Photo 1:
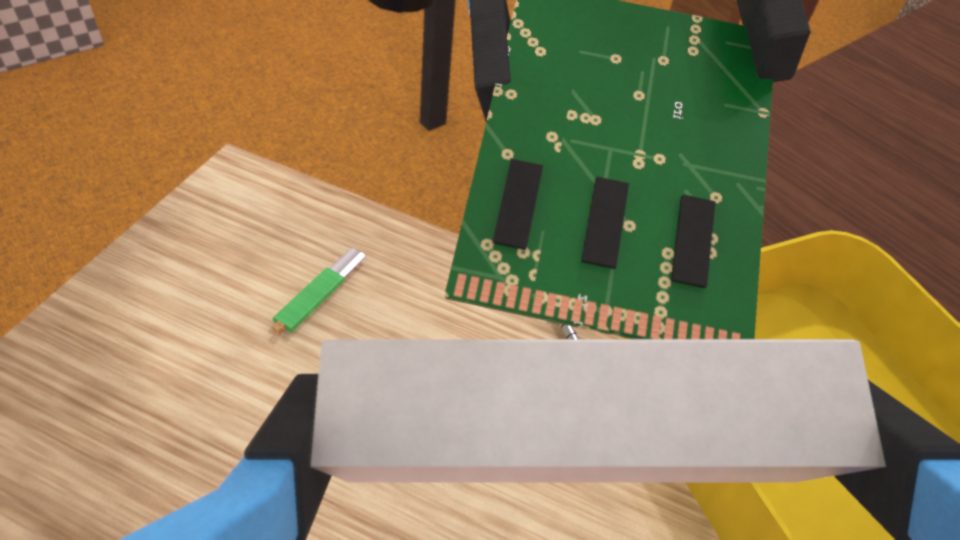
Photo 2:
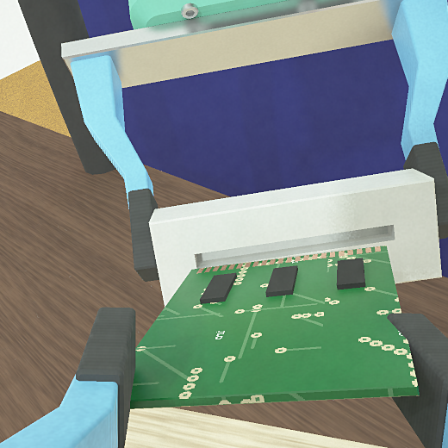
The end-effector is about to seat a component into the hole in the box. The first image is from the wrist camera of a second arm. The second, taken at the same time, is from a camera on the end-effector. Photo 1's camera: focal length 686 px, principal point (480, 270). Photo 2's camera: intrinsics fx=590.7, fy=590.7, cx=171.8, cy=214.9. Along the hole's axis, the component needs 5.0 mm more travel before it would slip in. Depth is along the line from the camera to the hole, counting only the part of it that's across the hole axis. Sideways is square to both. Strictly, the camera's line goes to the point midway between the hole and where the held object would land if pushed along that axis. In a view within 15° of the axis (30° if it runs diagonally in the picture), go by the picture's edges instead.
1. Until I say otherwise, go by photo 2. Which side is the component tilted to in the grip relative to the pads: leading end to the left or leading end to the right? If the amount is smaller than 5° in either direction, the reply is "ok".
Right
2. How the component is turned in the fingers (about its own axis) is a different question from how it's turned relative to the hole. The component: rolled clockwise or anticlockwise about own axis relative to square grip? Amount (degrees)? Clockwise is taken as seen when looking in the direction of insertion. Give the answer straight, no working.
Anticlockwise, 14°
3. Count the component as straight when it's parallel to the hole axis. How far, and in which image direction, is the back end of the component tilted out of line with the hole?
11° to the left
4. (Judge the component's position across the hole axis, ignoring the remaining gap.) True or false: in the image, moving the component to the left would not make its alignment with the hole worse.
False
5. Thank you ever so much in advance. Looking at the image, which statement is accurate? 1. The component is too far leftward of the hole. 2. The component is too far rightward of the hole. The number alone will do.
1
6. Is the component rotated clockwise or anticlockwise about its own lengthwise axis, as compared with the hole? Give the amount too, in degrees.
Anticlockwise, 3°
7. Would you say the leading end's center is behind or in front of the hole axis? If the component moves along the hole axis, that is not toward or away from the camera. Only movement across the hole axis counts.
Behind
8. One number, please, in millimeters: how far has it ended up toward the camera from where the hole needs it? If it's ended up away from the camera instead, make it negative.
-1 mm
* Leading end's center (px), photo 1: (596, 330)
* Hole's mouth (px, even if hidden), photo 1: (580, 360)
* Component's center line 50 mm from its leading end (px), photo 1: (638, 61)
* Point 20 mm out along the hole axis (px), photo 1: (573, 234)
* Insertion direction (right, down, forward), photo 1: [0.00, 0.93, -0.36]
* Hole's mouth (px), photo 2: (293, 247)
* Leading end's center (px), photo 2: (284, 260)
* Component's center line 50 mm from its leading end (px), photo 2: (256, 360)
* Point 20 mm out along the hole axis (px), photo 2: (305, 273)
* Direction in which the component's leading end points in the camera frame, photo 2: [0.27, -0.25, 0.93]
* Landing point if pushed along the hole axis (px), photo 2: (282, 254)
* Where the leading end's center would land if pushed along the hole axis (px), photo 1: (598, 362)
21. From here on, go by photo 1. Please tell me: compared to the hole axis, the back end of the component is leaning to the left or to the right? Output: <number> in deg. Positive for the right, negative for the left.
12
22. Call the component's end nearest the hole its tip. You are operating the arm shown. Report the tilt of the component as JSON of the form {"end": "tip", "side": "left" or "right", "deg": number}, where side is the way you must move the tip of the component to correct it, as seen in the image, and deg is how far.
{"end": "tip", "side": "right", "deg": 12}
